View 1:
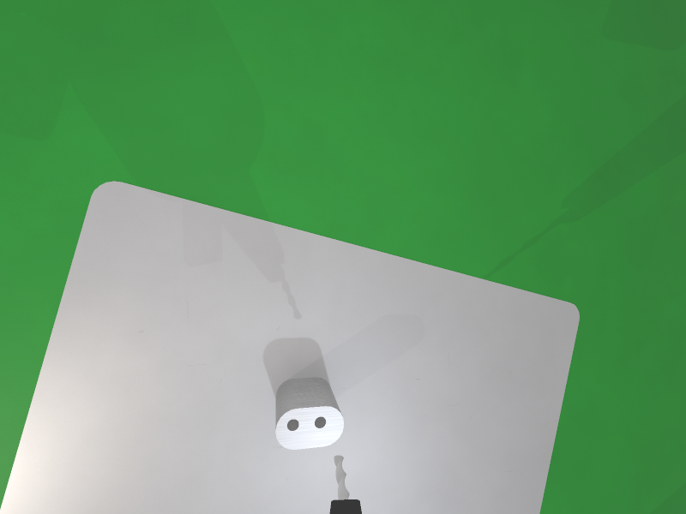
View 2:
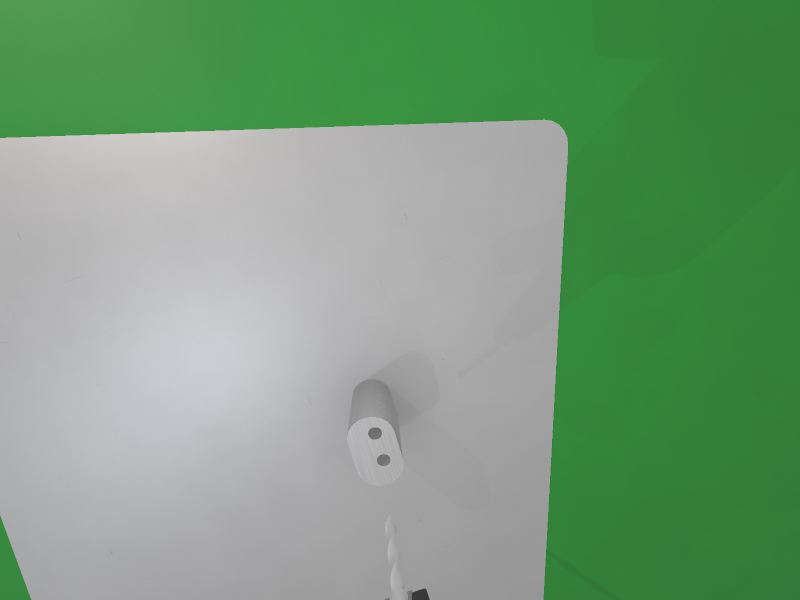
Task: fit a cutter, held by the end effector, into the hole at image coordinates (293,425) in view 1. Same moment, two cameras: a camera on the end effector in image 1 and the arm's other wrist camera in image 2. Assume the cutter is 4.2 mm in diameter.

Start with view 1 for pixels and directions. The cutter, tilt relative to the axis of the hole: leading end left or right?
Right

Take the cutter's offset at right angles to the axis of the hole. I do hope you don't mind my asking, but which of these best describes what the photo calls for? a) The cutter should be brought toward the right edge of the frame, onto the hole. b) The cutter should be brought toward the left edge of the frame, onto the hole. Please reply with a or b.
b

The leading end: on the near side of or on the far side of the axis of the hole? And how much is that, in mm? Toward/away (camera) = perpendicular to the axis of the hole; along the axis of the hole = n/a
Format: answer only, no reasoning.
Far side, 3 mm

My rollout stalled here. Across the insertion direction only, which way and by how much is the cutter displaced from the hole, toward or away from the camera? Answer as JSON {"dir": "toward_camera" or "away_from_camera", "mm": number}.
{"dir": "away_from_camera", "mm": 3}

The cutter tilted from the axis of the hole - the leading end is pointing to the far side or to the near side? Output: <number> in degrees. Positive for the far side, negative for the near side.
+6

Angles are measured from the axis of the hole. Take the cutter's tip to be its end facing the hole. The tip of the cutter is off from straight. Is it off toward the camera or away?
away
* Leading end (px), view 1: (338, 457)
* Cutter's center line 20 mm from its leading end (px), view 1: (343, 491)
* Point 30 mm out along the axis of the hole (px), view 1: (297, 467)
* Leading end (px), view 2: (389, 520)
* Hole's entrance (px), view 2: (375, 433)
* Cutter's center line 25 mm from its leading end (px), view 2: (397, 581)
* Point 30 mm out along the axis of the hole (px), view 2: (375, 485)
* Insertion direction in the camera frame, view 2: [-0.07, -0.22, 0.97]
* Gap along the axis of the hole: 28 mm
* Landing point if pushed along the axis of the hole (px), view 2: (387, 466)
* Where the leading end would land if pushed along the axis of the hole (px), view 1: (327, 420)

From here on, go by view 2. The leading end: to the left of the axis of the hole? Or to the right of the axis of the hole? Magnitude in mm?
Right, 5 mm

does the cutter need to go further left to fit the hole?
yes
